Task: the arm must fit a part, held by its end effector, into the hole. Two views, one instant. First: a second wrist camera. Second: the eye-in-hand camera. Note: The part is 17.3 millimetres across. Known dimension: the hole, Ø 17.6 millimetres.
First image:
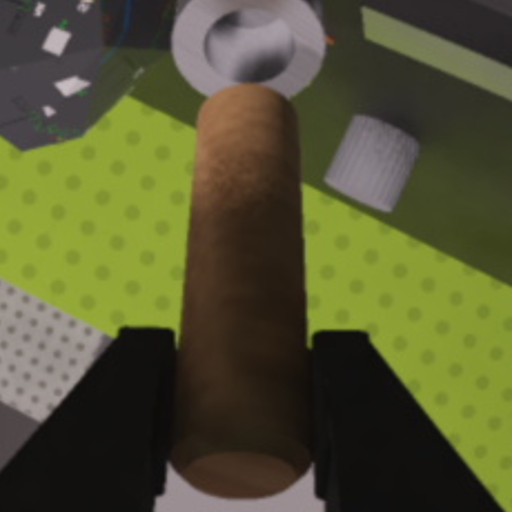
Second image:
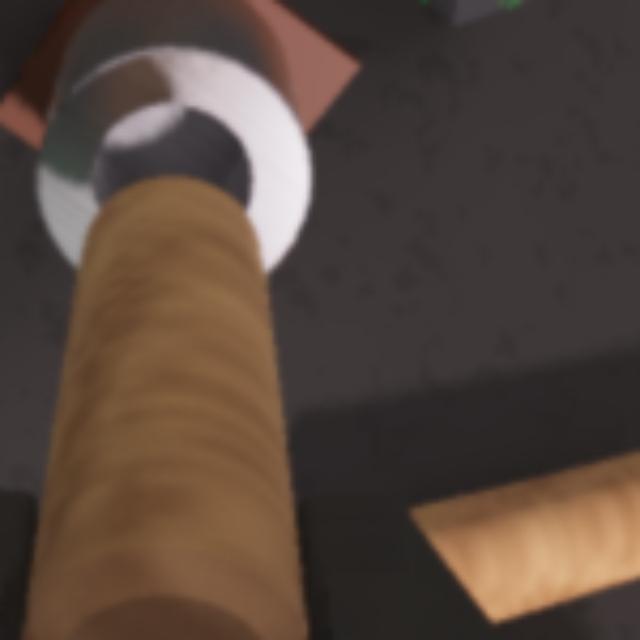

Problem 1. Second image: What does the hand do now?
It's lined up and straight, so slide it straight in.
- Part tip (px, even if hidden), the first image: (248, 116)
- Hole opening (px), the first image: (249, 47)
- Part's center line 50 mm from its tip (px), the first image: (243, 359)
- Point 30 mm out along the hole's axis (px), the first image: (247, 151)
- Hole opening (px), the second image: (173, 182)
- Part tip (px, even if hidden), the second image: (172, 255)
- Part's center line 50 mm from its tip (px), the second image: (167, 532)
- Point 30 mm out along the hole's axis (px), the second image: (171, 292)
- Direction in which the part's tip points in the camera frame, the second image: [0.03, -0.32, 0.95]
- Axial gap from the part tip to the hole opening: 20.9 mm
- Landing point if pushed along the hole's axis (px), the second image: (173, 182)
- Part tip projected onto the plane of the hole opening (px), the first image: (249, 47)
